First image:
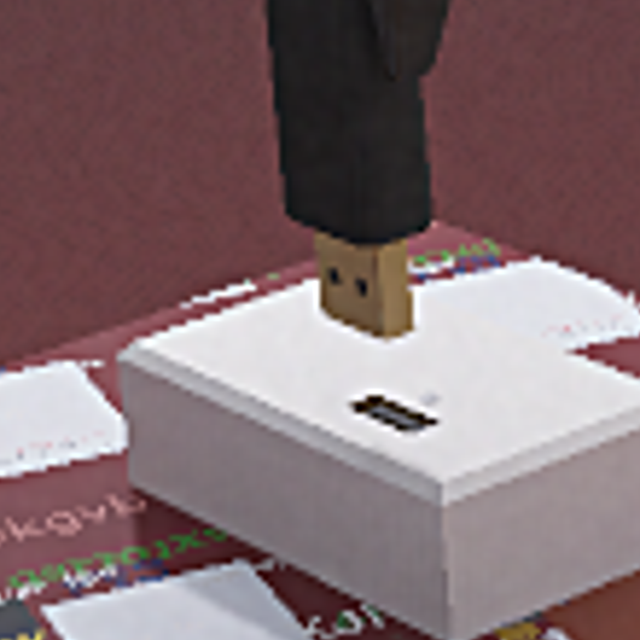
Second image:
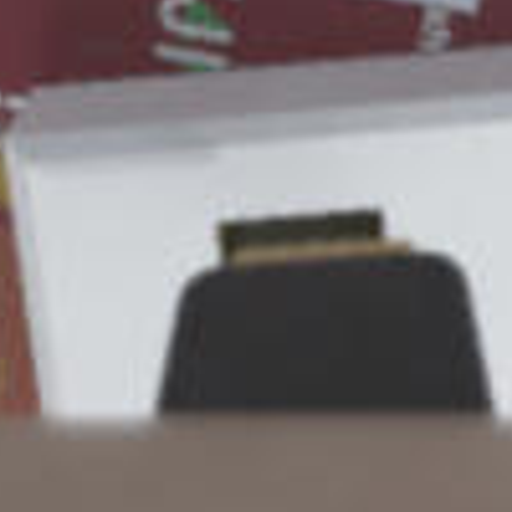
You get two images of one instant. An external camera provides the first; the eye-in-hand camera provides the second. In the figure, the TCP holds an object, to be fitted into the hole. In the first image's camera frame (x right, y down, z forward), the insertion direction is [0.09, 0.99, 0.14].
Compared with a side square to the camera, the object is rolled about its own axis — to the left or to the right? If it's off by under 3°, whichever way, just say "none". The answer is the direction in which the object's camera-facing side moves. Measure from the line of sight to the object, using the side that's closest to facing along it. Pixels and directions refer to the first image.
right
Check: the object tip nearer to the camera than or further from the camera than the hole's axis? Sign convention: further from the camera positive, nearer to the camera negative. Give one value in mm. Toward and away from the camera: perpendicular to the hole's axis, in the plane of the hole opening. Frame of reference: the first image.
+1.0
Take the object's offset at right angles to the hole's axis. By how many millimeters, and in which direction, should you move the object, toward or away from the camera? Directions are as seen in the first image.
1.0 mm toward the camera
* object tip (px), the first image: [368, 324]
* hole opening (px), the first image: [392, 414]
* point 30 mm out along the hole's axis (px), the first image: [369, 157]
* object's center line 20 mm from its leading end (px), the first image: [352, 153]
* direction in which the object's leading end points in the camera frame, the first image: [0.09, 0.99, 0.14]
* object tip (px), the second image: [326, 275]
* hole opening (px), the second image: [301, 245]
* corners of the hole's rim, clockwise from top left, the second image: [213, 220], [384, 206], [389, 269], [220, 283]
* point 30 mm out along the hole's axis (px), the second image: [295, 396]
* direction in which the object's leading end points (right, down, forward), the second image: [0.00, -0.35, 0.94]
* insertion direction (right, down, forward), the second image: [0.00, -0.35, 0.94]
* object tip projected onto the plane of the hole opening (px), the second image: [326, 230]
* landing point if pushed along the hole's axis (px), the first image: [376, 412]
